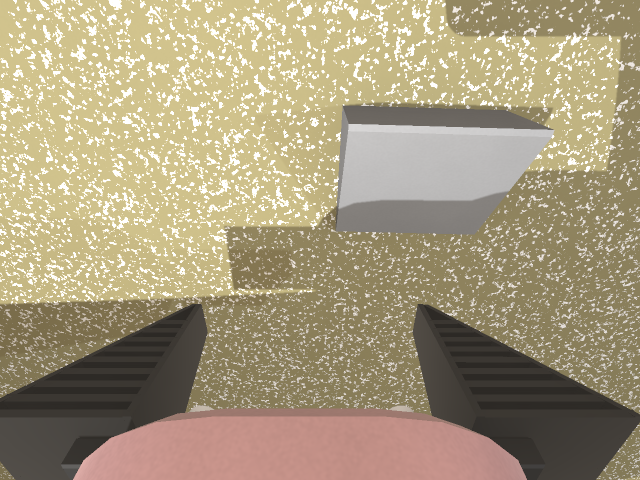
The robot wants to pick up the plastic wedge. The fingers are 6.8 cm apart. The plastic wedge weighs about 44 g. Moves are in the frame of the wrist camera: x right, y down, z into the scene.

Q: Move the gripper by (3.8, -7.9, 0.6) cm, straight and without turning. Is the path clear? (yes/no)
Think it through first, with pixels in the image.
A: Path of the gripper's tip: (309, 318) to (421, 83)
Height above the table: 4.5 cm to 0.1 cm
After 4.7 cm, a finger hits the plastic wedge at (483, 171).
Answer: no
